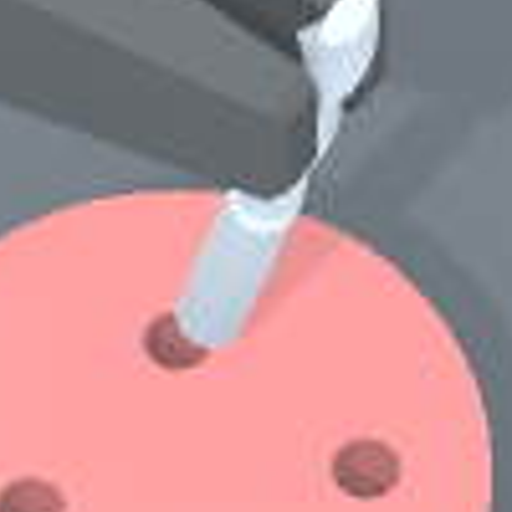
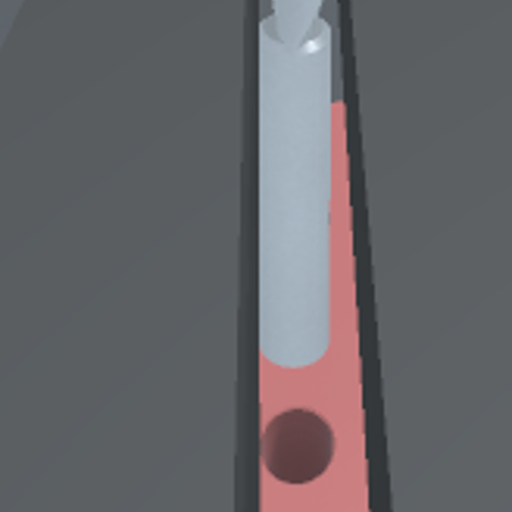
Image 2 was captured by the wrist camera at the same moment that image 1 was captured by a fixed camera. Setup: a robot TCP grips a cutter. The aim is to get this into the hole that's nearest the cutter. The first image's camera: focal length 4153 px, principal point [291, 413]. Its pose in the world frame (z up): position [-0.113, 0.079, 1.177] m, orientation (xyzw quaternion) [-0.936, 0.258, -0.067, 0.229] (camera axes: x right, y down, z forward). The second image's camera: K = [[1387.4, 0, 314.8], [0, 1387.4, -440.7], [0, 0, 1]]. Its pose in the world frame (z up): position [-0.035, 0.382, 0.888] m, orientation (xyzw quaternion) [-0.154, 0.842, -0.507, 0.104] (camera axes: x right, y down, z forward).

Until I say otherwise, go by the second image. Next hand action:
Tilt the cutter's back end 13° closer to the camera, pivoting on its lower end. Move the cutter 4.9 mm closer to the camera. Then guide it straight in.
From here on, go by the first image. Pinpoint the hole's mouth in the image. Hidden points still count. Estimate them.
[177, 339]
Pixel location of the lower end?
[208, 318]
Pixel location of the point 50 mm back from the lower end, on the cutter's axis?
[278, 166]
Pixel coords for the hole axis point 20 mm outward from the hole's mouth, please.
[174, 259]
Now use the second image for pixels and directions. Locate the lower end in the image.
[293, 344]
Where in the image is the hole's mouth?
[296, 444]
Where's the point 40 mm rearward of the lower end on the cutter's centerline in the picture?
[293, 34]
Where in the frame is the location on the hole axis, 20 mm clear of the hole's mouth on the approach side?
[291, 334]
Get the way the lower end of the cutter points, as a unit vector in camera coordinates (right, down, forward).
[0.00, 0.97, 0.25]
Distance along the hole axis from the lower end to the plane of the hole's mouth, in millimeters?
10.7 mm
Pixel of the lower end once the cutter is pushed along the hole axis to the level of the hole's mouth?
[296, 401]
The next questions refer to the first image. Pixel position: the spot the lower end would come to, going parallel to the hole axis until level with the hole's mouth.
[209, 359]
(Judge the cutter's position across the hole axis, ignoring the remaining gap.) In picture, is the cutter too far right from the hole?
Yes
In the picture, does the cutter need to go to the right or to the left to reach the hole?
It needs to go to the left.
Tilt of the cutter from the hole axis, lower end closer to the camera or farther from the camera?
Farther
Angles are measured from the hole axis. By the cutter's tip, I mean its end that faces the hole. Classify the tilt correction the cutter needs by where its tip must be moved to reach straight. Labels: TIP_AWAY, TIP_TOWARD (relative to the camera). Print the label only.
TIP_TOWARD
